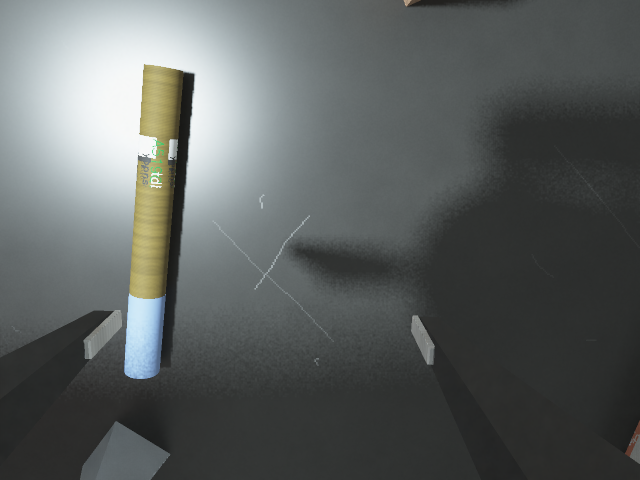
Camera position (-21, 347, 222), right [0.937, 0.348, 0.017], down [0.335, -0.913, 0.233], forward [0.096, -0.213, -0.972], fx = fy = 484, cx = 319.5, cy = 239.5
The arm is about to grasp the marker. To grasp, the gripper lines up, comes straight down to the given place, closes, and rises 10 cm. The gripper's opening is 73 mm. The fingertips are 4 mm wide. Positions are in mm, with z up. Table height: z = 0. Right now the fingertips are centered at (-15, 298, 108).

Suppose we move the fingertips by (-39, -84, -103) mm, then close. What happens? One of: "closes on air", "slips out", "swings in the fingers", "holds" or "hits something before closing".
holds

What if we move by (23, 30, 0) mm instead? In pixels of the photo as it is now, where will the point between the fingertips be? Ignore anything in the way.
(397, 242)

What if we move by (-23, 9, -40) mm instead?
(220, 223)
